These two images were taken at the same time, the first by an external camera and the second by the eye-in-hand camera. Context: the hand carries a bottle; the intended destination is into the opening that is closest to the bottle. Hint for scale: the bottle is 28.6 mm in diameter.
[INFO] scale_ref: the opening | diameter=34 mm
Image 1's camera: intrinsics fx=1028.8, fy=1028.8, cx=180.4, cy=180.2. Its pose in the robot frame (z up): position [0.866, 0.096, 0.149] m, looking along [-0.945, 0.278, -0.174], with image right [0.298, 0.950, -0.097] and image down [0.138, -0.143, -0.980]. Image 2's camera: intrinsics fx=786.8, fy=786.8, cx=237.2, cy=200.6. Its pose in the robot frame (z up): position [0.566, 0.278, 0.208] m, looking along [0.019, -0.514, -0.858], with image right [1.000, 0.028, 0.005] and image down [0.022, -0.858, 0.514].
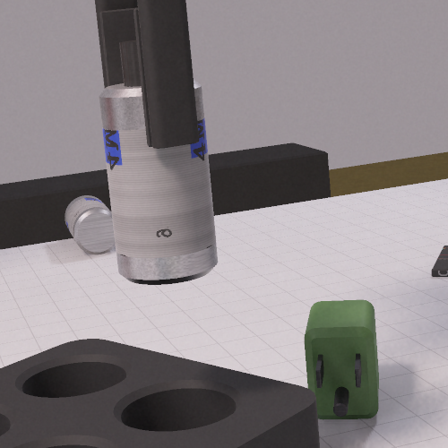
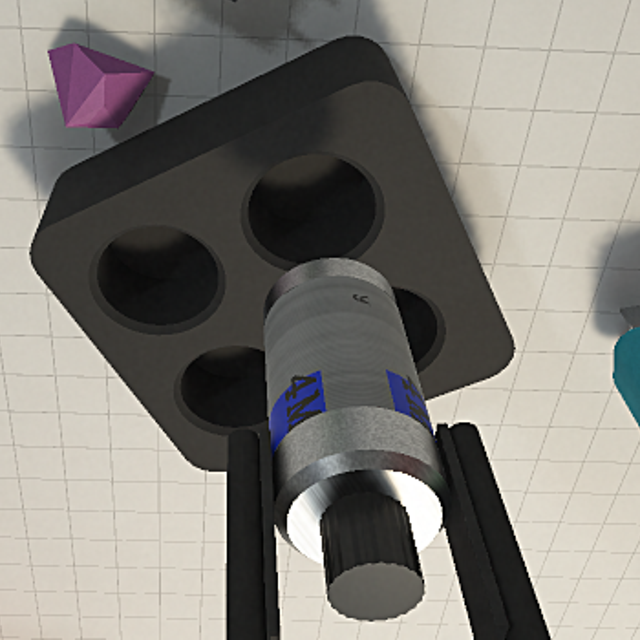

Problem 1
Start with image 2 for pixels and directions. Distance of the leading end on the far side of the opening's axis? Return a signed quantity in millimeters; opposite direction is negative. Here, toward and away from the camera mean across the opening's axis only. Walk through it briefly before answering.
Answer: Image 2: leading end at [328, 306], opening at [312, 215]
Image 1: leading end at [168, 272], opening at [177, 404]
Let g be the gap along the axis, d the offset away from image 2's camera, and s the offset to the right in image 2
s ≈ 0.2 mm
In image 2 it looks 20.1 mm out along the axis: 0.54 g + 0.84 d = 20.1
In image 1 it looks 36.9 mm out along the axis: 0.93 g - 0.17 d - 0.34 s = 36.9
Solving: g = 39.5 mm, d = -1.5 mm
=> -1.5

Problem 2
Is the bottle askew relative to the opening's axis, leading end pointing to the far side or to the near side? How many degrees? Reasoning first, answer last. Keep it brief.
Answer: If it were straight, the bottle would be seen about 39° from end-on
It's seen about 39° from end-on
Its rear end leans 39 - 39 = 0°
=> 0°

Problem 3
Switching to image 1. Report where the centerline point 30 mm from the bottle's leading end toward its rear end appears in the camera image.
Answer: [158, 169]

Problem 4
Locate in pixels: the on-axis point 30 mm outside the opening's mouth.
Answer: [167, 305]

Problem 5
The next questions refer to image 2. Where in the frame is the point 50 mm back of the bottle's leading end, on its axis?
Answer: [360, 498]

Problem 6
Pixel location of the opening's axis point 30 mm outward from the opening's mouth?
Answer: [323, 284]

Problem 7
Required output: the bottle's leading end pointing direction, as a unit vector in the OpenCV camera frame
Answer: [-0.01, -0.51, 0.86]

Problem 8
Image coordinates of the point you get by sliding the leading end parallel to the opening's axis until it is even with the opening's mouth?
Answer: [312, 211]

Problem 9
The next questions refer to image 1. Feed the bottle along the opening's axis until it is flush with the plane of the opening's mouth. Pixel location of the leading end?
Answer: [182, 402]
